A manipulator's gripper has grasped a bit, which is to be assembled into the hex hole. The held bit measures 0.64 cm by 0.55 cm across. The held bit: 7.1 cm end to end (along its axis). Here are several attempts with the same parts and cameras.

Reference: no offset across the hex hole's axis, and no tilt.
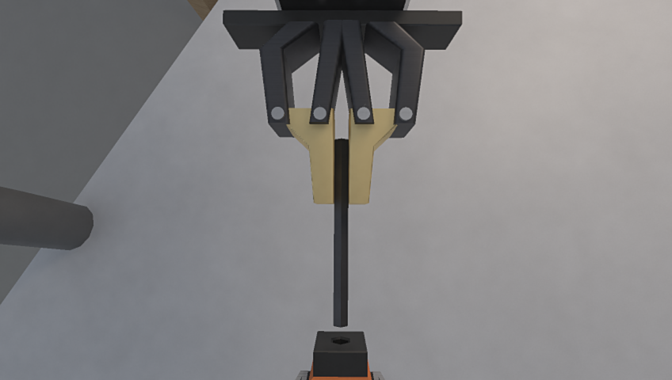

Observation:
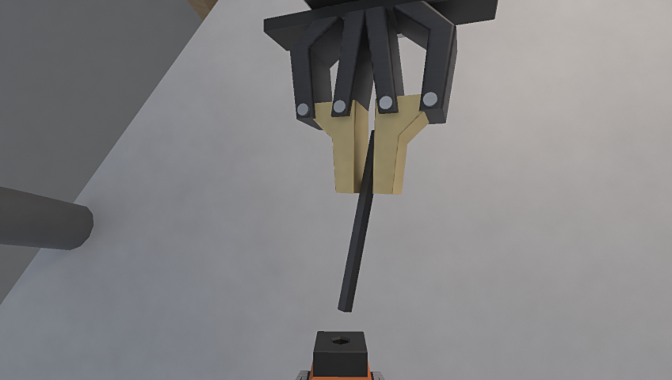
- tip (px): (344, 310)
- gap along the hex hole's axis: 10.6 mm

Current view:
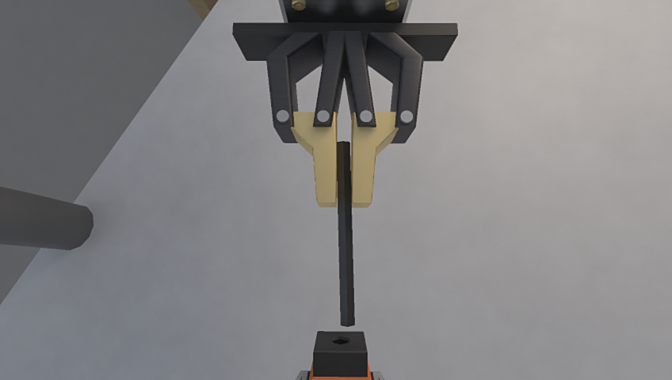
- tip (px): (347, 324)
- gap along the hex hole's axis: 5.1 mm

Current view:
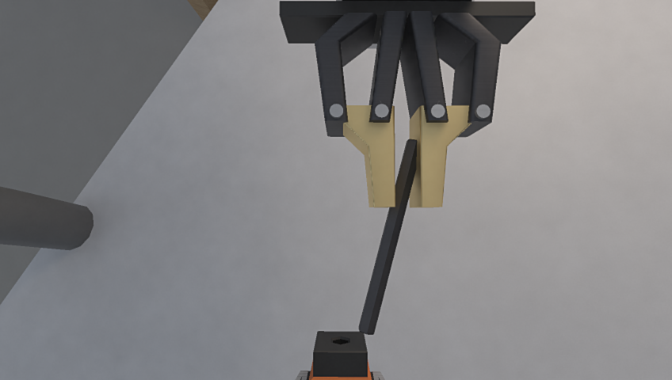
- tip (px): (365, 331)
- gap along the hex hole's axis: 5.7 mm

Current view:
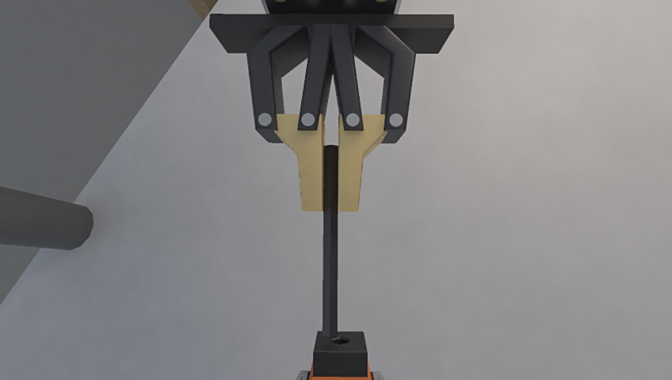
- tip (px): (329, 335)
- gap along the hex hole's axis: 2.6 mm

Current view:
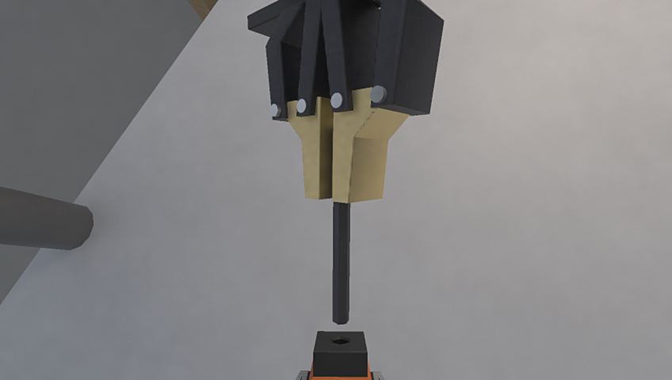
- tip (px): (340, 321)
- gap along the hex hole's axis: 7.8 mm

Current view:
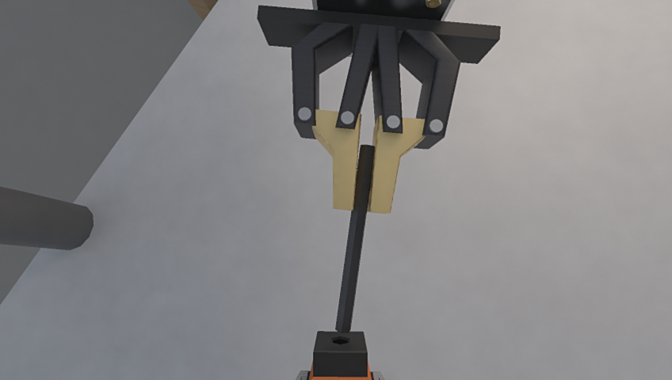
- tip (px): (342, 330)
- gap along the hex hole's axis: 3.3 mm

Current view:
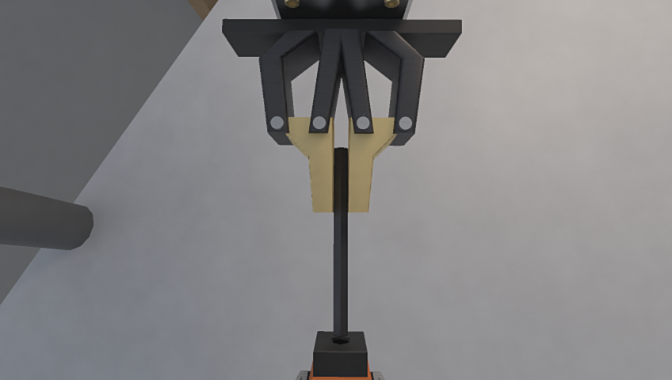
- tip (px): (340, 334)
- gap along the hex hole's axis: 2.2 mm
